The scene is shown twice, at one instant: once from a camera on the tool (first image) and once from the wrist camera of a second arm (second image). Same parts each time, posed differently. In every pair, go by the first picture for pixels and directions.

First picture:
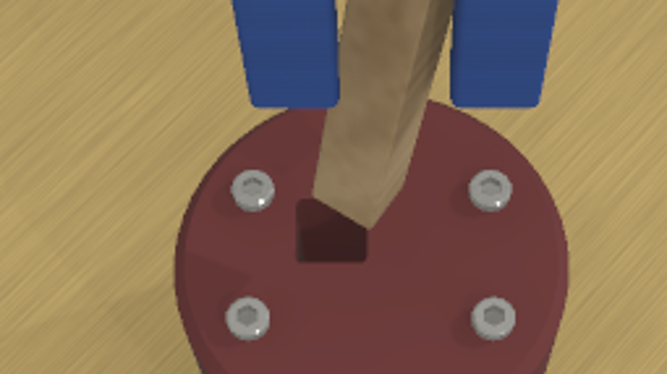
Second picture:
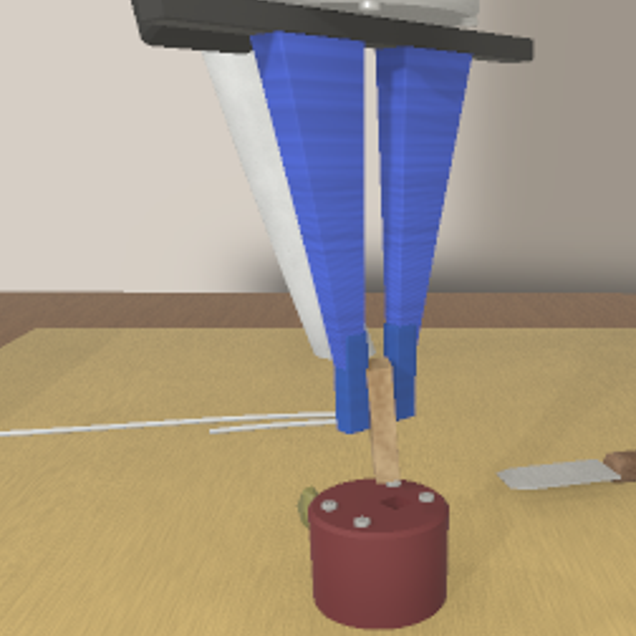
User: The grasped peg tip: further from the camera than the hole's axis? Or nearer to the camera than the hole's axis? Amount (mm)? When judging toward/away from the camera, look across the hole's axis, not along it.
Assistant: Nearer, 0.9 mm
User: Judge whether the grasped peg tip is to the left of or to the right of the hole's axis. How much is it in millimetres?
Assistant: Right, 3.7 mm
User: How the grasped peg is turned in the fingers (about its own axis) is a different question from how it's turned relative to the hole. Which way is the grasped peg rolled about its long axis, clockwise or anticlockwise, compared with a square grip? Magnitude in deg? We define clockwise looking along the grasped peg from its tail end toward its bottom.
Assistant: Clockwise, 30.1 degrees
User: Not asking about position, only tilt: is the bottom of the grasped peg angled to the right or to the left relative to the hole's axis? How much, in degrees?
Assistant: Left, 10.0 degrees
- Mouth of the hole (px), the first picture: (331, 230)
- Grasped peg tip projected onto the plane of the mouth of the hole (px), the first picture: (360, 234)
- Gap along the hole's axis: 11.0 mm

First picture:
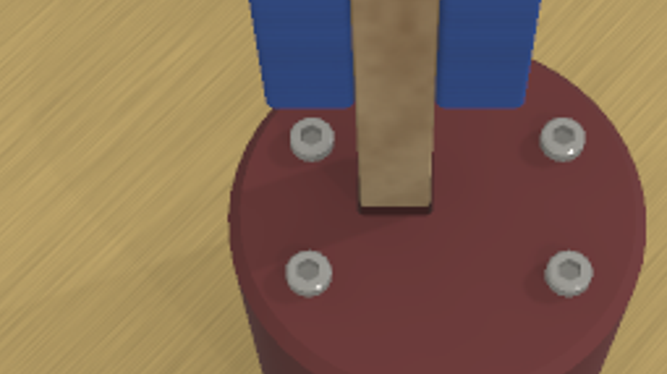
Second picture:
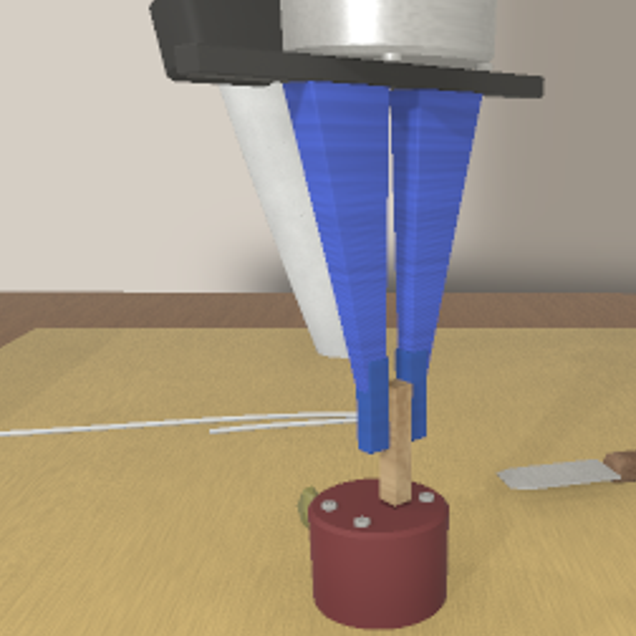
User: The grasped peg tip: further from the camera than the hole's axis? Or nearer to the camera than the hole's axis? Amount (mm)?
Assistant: 0.0 mm
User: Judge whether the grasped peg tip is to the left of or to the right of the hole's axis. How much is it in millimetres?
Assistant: 0.0 mm
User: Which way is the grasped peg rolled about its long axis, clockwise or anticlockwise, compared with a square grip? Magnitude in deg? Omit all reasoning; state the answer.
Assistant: 0.0 degrees
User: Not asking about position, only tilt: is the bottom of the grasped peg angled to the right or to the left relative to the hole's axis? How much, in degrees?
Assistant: 0.0 degrees
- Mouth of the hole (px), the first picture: (394, 181)
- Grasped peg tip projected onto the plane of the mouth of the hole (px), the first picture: (394, 181)
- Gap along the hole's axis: 1.3 mm
